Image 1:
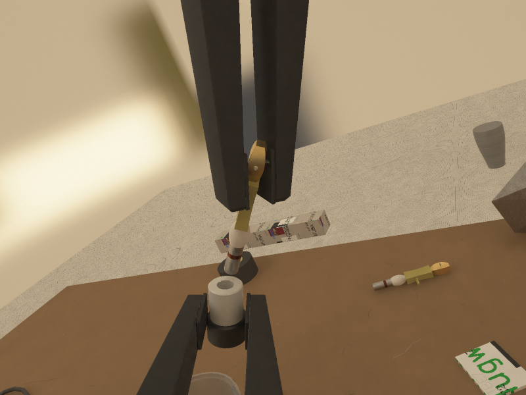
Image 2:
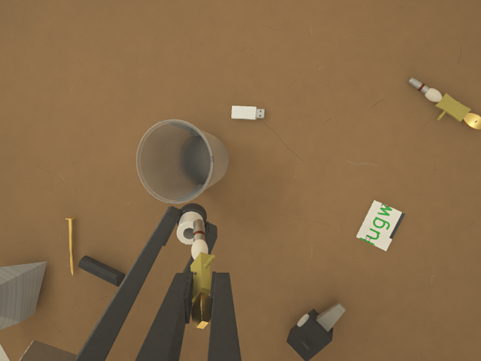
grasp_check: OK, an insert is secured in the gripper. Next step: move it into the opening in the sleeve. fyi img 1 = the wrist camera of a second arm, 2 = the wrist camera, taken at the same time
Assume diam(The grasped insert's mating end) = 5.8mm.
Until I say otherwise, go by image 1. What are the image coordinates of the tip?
x=230, y=269

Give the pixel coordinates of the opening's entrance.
x=225, y=284

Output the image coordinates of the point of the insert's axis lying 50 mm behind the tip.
x=255, y=165

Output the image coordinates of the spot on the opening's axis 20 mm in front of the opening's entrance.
x=223, y=237

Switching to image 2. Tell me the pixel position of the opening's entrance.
x=189, y=233

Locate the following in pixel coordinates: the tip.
x=198, y=223

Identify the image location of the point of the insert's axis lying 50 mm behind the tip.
x=201, y=306

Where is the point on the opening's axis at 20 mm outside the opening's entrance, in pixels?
x=185, y=252

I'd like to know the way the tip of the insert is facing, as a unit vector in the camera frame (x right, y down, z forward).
[-0.12, -0.59, 0.80]

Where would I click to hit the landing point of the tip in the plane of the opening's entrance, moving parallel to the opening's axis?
x=198, y=221

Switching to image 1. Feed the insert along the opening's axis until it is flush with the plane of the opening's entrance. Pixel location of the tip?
x=231, y=273

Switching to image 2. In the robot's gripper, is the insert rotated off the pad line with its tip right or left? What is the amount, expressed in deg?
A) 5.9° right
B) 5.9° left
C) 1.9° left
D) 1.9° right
B

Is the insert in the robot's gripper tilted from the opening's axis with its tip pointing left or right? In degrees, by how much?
Left, 7.8°

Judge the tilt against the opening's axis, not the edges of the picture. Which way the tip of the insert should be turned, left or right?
It should be turned to the right.

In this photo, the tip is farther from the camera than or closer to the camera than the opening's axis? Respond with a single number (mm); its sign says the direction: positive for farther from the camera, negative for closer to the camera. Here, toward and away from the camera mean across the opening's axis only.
-8

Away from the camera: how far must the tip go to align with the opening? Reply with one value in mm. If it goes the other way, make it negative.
8

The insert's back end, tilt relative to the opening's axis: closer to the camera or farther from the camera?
Farther

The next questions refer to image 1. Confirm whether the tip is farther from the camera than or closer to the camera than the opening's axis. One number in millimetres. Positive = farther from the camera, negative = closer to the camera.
8
